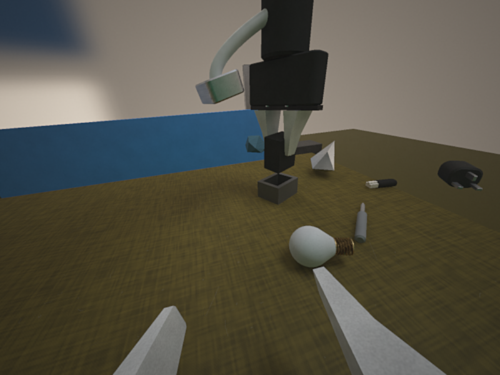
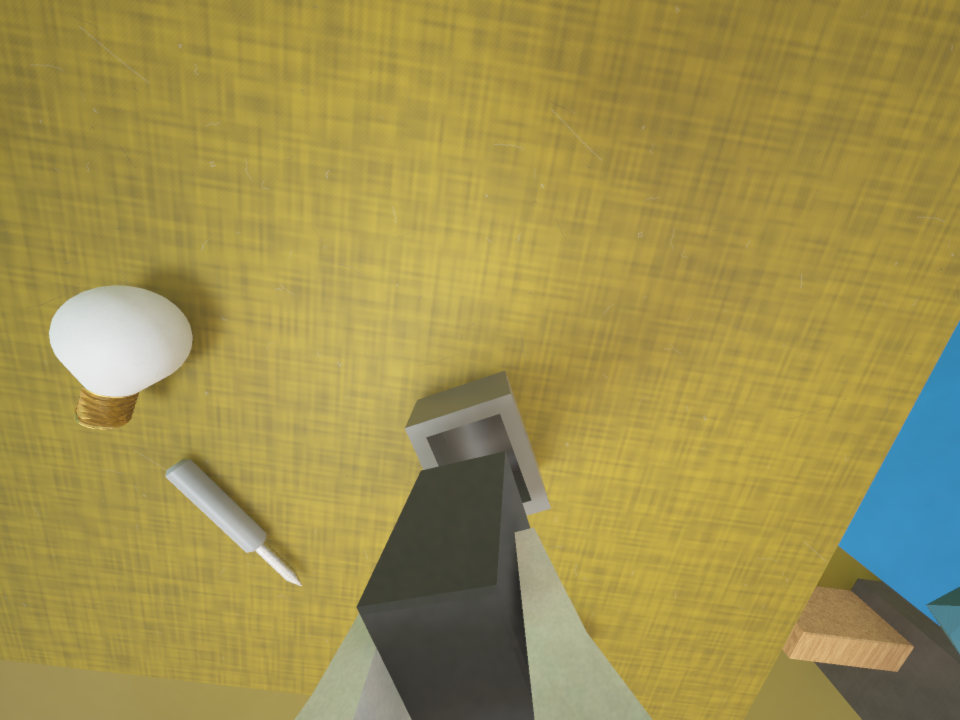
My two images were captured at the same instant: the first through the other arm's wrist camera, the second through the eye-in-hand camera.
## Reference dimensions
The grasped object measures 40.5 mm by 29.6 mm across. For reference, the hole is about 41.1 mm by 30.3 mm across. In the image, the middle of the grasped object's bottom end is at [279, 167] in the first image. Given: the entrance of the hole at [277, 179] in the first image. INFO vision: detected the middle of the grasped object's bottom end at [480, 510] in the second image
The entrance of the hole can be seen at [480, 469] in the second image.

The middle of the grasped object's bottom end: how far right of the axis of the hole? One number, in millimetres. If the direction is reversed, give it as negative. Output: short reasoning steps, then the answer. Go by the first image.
Leading end at [279, 167], hole at [277, 179]
Gap along the axis ≈ 20.9 mm
Pushed straight in, it lands at [279, 179]
Its miss has a component of 1.1 px right
Scale that way ≈ 0.61 px/mm
Offset = 1.1 / 0.61 = 1.8 mm
Answer: +1.8
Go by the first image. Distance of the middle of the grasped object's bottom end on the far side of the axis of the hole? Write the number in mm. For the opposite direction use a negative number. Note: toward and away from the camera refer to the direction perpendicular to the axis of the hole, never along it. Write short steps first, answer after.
The first image: leading end at [279, 167], hole at [277, 179]
The second image: leading end at [480, 510], hole at [480, 469]
Let g be the gap along the axis, d the offset away from the first image's camera, and s the offset to the right in the first image
s ≈ 1.8 mm
In the first image it looks 19.7 mm out along the axis: 0.92 g + 0.4 d = 19.7
In the second image it looks 0.1 mm across the axis (right is positive): 0.83 d - 0.56 s = 0.1
Solving: g = 20.8 mm, d = 1.3 mm
Answer: +1.3
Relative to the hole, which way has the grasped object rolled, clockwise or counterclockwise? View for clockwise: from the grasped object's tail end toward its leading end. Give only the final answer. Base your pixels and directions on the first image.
clockwise
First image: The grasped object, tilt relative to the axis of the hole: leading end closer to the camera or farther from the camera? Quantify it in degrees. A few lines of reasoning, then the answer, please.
If it were straight, the grasped object would be seen about 70° from end-on
It's seen about 64° from end-on
Its tail end leans 70 - 64 = 6° closer to the camera, so its leading end points farther from the camera
Answer: farther, 6°
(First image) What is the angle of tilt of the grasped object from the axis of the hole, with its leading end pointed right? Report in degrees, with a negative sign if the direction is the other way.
-3
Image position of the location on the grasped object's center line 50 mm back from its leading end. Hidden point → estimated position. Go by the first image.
[281, 136]
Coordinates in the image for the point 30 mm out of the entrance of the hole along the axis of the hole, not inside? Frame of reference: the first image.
[278, 162]
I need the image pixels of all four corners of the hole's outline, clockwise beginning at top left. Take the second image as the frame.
[426, 437], [500, 413], [531, 500], [462, 520]
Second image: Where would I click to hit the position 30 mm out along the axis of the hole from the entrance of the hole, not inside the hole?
[480, 524]
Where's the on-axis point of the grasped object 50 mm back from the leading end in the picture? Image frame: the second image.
[457, 670]
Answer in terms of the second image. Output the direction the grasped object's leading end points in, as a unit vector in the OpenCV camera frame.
[0.11, -0.26, 0.96]
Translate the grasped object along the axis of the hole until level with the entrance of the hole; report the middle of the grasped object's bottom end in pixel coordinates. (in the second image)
[480, 474]
